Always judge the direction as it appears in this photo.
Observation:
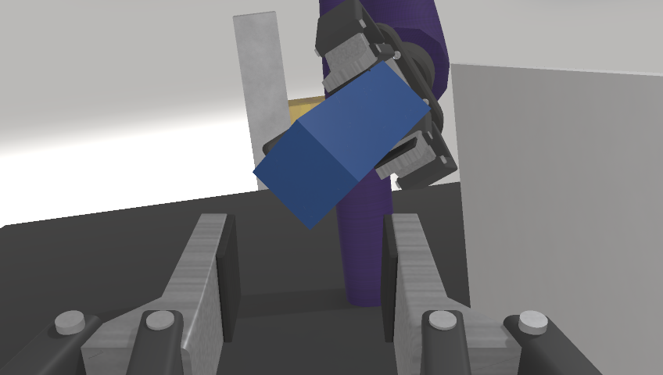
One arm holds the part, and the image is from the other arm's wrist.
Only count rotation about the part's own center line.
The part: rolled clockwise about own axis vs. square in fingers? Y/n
No

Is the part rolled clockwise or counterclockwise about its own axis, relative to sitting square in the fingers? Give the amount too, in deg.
Counterclockwise, 16°
